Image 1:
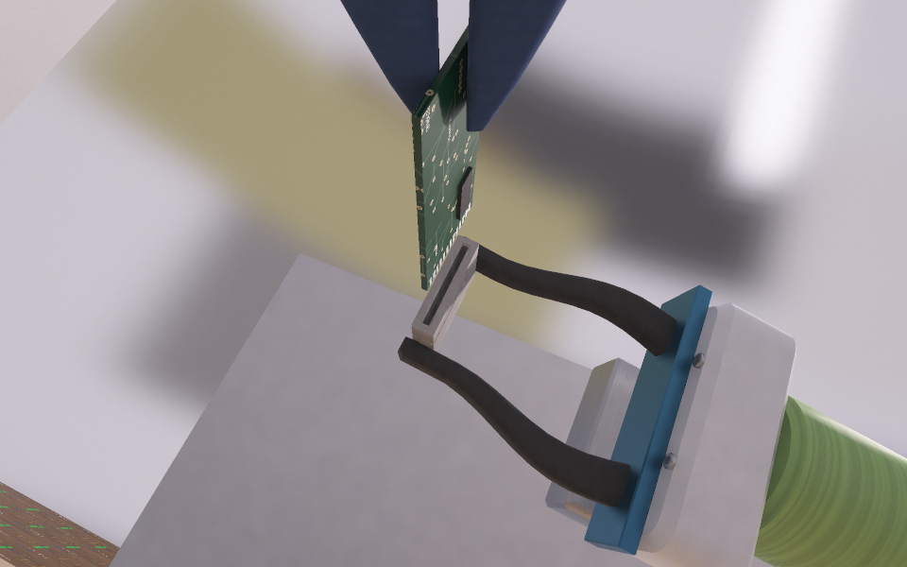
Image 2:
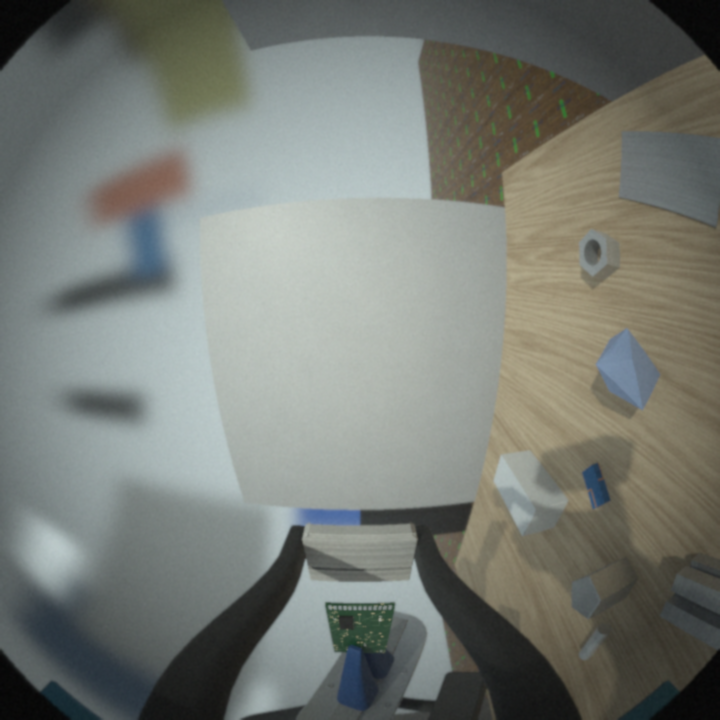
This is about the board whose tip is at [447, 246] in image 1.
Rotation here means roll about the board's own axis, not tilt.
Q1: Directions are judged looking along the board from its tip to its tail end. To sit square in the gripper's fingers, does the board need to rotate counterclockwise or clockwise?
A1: Clockwise
